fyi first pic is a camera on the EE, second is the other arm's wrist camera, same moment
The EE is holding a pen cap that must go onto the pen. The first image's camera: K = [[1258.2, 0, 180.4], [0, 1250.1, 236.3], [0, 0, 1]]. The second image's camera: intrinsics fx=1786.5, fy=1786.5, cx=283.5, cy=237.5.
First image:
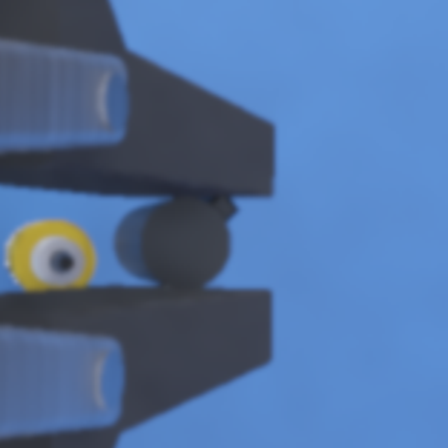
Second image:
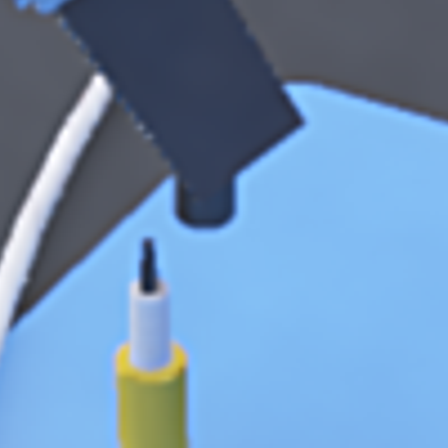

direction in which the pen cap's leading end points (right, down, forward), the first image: [-0.16, 0.00, 0.99]
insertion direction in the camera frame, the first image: [-0.16, 0.00, 0.99]
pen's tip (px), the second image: [147, 240]
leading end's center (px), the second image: [204, 213]
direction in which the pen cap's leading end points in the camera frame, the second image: [-0.02, 0.81, 0.59]
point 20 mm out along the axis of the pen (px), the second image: [145, 138]
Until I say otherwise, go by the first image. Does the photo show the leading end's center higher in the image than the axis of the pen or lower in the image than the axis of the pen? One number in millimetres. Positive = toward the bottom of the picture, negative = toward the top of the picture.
-2.8
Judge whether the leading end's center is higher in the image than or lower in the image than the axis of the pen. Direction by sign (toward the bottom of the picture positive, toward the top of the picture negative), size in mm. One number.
-2.8
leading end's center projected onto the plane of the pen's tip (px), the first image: [151, 242]
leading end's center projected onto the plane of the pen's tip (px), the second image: [204, 214]
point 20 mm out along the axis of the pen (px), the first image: [78, 266]
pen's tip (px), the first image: [66, 263]
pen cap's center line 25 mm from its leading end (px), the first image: [181, 243]
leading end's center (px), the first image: [151, 242]
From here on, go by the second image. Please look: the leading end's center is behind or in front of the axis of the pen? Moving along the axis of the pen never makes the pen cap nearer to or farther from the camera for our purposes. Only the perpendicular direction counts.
behind
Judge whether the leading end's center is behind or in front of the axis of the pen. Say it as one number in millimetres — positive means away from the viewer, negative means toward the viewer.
7.2
